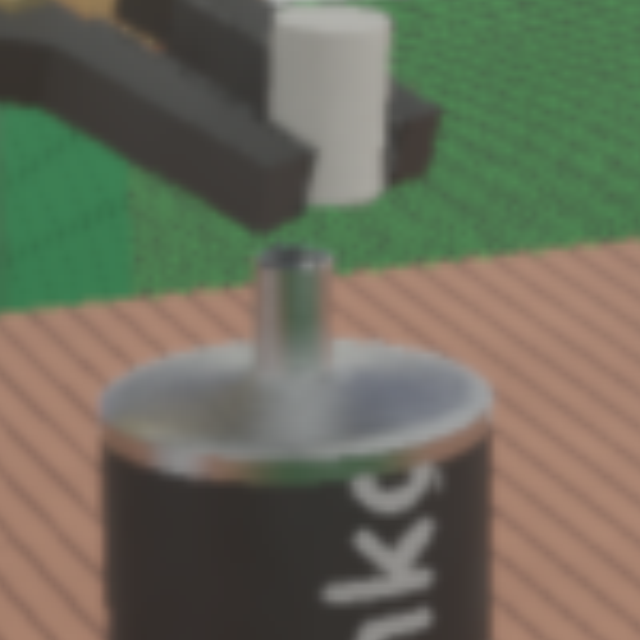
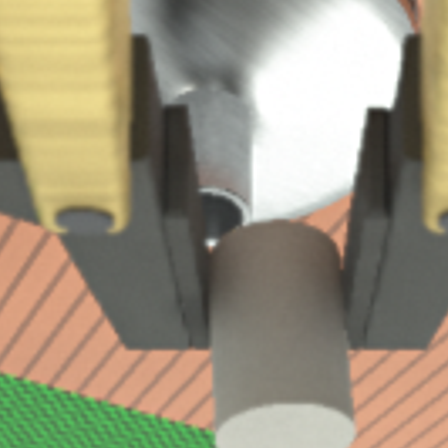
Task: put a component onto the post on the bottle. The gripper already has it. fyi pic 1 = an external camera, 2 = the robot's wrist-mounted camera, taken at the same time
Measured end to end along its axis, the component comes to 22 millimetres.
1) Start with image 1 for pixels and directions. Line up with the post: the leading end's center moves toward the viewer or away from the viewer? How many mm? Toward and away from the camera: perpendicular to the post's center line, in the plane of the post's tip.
toward, 6.3 mm
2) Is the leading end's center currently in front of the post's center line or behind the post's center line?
behind
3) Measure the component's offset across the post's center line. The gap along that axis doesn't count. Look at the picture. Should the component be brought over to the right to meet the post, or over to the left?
left
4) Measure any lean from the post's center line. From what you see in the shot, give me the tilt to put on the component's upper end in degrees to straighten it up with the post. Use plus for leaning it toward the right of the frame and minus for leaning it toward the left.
-4.0°
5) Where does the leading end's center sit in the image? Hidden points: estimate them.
(322, 191)
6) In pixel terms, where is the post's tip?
(292, 256)
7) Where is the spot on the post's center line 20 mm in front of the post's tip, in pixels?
(289, 96)
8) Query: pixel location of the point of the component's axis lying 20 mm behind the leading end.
(331, 30)
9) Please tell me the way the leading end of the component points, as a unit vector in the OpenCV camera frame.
[-0.03, 0.90, 0.43]
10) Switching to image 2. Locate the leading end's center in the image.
(273, 258)
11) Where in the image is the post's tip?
(206, 217)
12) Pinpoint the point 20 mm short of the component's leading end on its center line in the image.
(284, 424)
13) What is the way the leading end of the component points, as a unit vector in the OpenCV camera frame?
[-0.06, -0.93, 0.37]
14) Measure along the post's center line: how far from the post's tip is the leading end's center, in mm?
6.5 mm
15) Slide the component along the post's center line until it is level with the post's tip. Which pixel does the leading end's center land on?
(272, 209)
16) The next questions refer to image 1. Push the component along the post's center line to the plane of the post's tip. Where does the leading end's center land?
(322, 242)
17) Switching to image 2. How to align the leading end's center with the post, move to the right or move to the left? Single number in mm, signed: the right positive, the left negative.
-7.2
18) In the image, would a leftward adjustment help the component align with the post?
Yes
